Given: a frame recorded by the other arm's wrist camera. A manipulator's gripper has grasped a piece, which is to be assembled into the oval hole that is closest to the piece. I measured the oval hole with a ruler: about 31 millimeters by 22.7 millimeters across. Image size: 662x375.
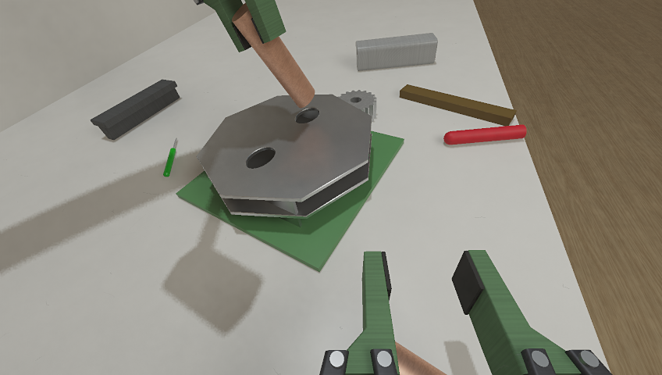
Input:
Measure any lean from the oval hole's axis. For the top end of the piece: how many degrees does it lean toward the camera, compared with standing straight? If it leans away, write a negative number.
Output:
+6°
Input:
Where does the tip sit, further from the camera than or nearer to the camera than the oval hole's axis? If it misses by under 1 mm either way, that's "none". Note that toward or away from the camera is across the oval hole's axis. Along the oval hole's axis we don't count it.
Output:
Further
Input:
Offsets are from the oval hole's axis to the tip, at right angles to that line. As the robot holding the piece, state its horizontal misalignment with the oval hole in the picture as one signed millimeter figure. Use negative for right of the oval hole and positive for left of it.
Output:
-2.1 mm
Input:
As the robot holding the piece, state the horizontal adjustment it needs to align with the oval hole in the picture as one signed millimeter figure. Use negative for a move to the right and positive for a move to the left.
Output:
+2.1 mm
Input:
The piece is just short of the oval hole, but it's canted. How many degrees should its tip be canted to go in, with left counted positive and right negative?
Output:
+23°
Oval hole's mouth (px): (307, 115)
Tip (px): (306, 97)
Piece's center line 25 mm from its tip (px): (292, 78)
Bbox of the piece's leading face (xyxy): [297, 87, 314, 108]
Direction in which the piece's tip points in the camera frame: [0.46, 0.50, 0.73]
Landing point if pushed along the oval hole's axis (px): (308, 112)
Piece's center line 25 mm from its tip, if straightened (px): (301, 73)
